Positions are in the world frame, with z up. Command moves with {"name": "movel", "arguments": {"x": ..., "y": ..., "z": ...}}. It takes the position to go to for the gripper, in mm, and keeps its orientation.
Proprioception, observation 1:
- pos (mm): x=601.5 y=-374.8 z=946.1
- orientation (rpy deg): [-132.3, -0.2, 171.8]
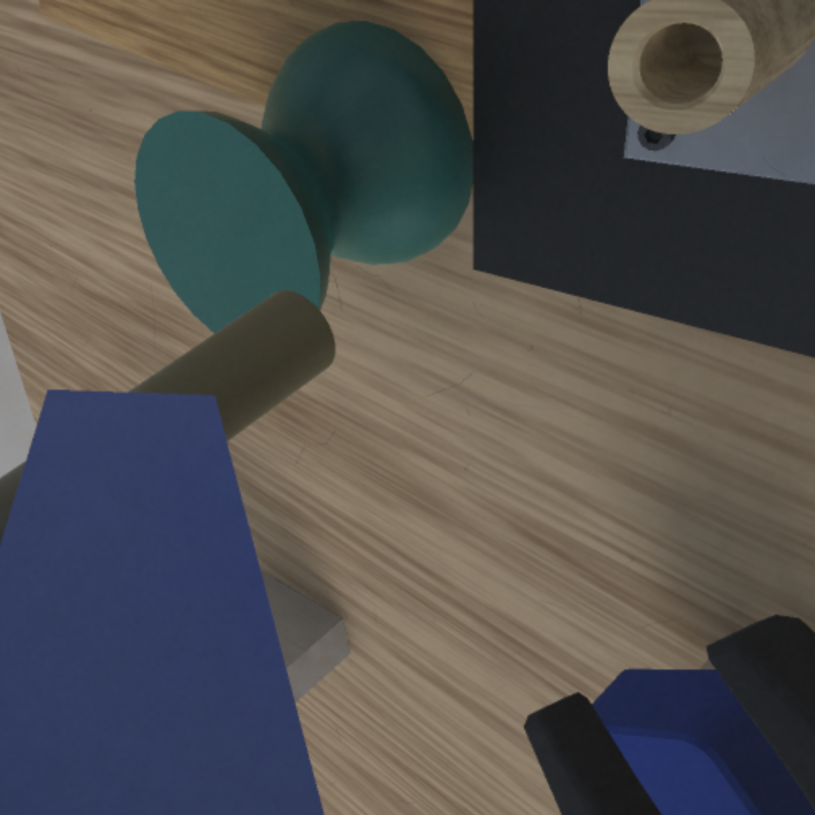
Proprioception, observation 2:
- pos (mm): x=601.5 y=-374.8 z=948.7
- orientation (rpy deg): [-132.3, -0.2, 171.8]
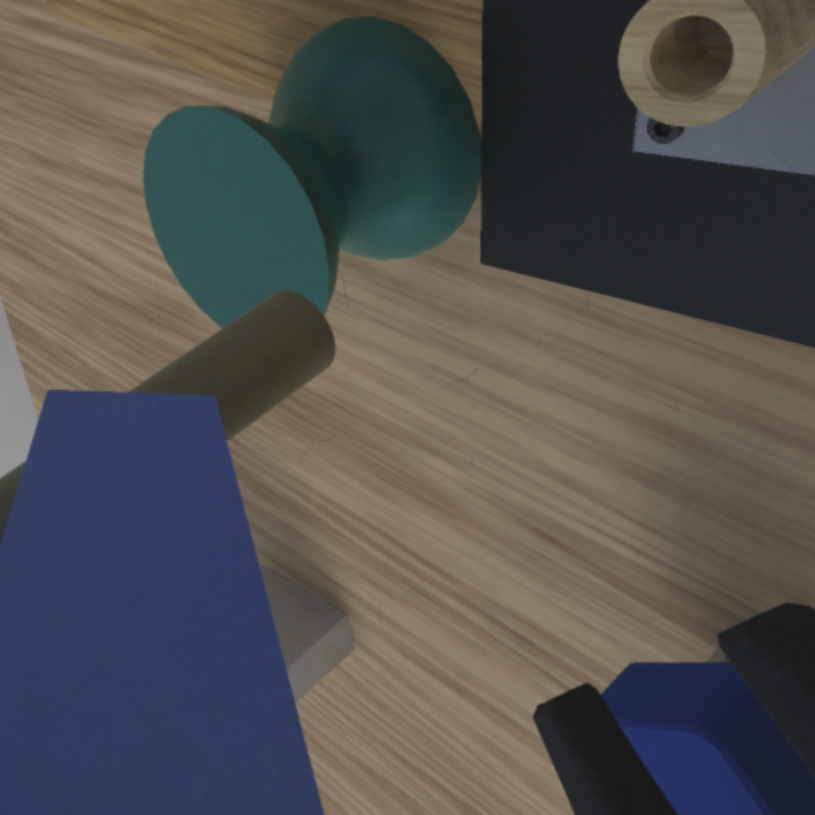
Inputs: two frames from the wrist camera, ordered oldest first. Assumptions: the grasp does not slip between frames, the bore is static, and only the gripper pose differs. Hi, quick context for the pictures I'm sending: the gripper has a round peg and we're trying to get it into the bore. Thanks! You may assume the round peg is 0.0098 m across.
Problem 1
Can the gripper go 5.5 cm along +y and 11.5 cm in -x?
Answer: {"name": "movel", "arguments": {"x": 486.5, "y": -319.8, "z": 948.7}}
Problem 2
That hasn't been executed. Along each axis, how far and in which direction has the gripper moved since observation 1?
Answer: x=0.0 y=0.0 z=2.6
